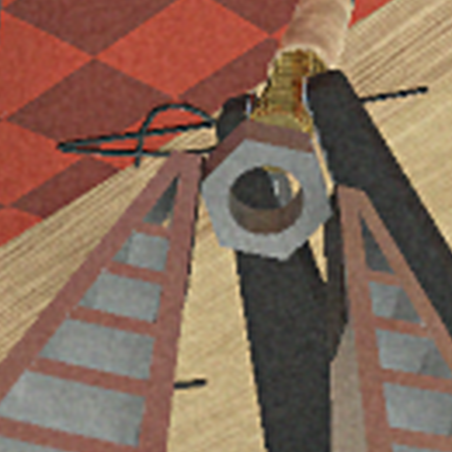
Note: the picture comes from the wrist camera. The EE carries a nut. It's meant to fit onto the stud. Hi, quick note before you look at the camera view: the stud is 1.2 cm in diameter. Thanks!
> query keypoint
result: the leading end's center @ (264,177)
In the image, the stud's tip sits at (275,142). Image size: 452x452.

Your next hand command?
Swing the nut's rear end 8 degrees left, pivoting on its leading end. Shift the nut 3 mm toward the camera. Then slide it straight on.

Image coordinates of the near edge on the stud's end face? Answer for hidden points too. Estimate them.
(286,113)

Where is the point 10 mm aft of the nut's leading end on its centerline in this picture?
(266,200)

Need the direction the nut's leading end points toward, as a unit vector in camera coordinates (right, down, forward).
[-0.04, -0.21, 0.98]

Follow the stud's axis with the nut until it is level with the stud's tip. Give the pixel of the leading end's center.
(271,159)

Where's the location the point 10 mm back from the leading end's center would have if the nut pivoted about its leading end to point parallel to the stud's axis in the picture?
(256,199)
